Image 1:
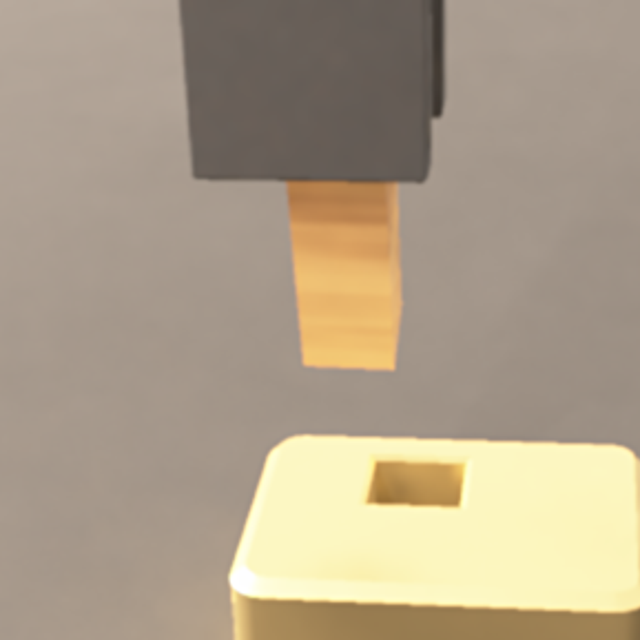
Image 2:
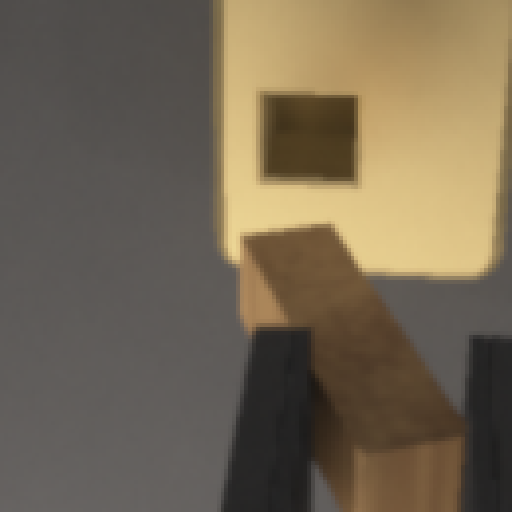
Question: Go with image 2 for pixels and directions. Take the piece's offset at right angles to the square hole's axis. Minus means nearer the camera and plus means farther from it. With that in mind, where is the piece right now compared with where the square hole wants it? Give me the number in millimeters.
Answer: +7.6 mm
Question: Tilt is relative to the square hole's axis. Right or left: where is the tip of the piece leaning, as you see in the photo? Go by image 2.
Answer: left
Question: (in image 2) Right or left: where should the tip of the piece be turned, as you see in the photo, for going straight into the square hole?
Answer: right
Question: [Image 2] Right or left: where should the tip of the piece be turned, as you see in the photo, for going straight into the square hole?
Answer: right
